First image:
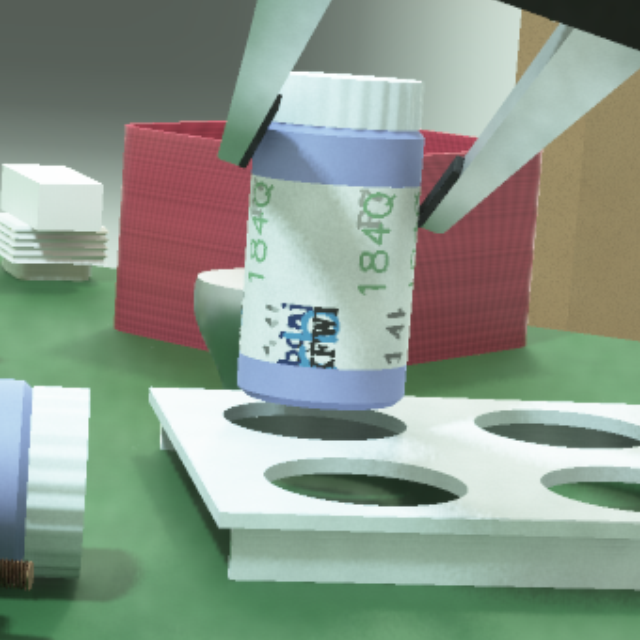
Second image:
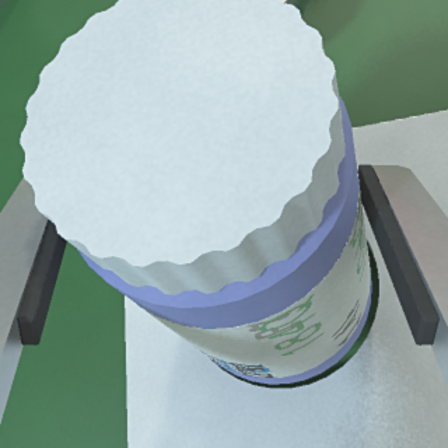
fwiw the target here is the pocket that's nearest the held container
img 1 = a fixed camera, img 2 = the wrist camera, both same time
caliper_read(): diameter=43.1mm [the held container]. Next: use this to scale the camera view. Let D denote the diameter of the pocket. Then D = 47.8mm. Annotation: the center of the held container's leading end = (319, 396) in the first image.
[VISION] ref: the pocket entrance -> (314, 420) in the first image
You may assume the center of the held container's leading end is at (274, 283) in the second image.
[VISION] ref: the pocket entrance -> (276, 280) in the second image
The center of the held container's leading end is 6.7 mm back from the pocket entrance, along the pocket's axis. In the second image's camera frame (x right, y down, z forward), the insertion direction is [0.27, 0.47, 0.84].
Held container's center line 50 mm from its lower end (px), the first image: (334, 203)
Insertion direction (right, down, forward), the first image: [-0.07, 0.98, 0.18]
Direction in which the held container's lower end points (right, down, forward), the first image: [-0.07, 0.99, 0.14]
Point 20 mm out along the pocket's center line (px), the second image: (261, 258)
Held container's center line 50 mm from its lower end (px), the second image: (227, 201)
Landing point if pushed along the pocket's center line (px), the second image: (279, 290)
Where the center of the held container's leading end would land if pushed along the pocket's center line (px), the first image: (317, 422)
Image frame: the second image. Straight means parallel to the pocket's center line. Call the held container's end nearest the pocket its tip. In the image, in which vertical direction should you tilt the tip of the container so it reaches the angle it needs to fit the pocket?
Up
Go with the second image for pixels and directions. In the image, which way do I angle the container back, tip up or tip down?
Tip up
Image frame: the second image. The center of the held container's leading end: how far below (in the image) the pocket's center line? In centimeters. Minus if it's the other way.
0.24
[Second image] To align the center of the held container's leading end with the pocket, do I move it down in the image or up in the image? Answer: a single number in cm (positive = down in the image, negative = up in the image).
-0.24
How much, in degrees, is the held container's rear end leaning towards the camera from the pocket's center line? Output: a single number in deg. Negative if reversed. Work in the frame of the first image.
-2
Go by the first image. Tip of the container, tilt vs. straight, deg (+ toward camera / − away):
2°
